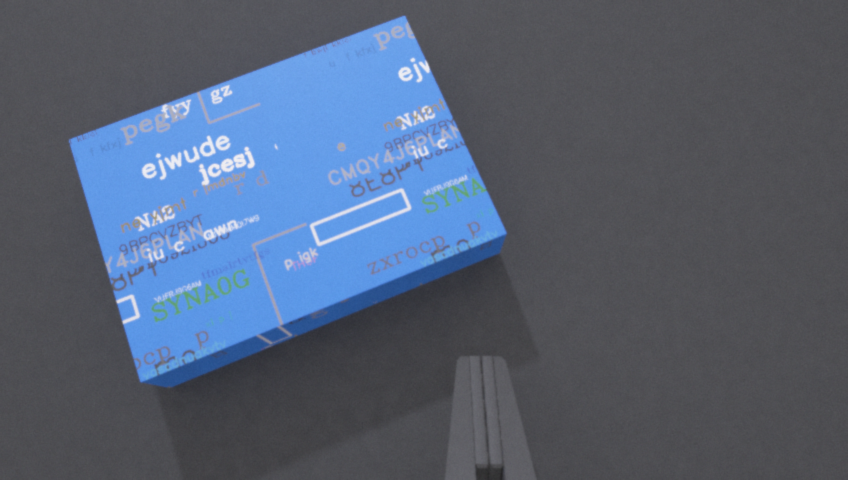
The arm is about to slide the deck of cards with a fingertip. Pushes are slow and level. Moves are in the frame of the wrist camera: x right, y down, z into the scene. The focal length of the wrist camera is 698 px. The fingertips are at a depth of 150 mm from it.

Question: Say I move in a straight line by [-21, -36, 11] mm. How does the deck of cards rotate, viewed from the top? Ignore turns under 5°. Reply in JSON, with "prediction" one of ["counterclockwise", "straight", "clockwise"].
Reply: {"prediction": "counterclockwise"}

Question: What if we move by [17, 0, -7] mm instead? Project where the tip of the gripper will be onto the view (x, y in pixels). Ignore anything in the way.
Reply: [565, 369]
